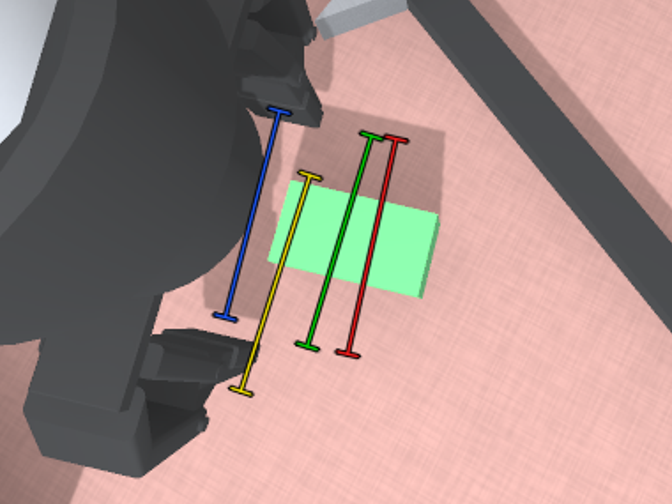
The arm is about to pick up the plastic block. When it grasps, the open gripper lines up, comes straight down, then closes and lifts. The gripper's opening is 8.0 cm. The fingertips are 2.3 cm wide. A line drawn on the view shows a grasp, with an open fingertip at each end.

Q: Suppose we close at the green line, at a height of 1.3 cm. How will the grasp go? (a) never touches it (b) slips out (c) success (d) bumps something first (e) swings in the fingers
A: c
